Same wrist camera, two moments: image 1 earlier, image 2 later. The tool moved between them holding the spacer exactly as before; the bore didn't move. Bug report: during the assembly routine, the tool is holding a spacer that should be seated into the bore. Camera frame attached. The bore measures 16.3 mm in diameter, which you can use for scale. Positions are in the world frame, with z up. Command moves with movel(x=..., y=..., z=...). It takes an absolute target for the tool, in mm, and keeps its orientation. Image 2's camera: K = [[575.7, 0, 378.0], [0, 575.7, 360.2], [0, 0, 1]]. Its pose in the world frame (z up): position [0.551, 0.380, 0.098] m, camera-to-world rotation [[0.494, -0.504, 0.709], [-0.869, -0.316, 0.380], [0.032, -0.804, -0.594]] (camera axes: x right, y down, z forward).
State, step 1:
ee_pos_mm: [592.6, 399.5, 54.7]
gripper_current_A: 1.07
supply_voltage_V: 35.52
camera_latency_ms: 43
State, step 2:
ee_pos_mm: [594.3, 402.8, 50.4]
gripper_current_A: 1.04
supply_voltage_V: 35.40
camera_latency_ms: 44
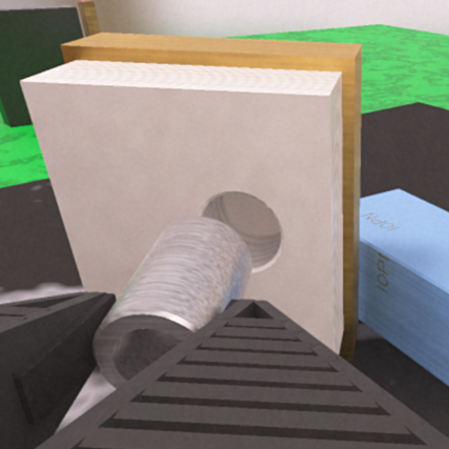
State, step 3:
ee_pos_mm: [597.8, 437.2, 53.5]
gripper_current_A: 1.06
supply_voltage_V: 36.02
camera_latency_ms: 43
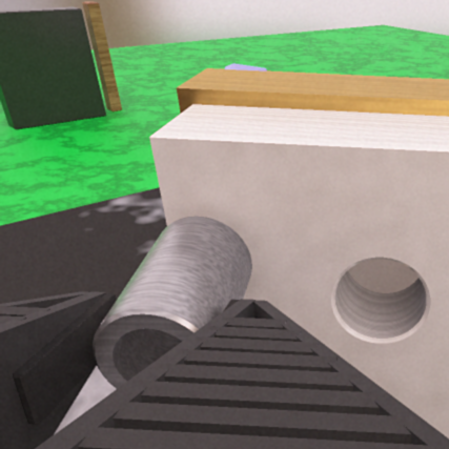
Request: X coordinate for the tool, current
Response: 597.8
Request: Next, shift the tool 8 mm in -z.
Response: movel(x=597.8, y=437.2, z=45.5)
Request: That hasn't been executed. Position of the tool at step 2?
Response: [594.3, 402.8, 50.4]
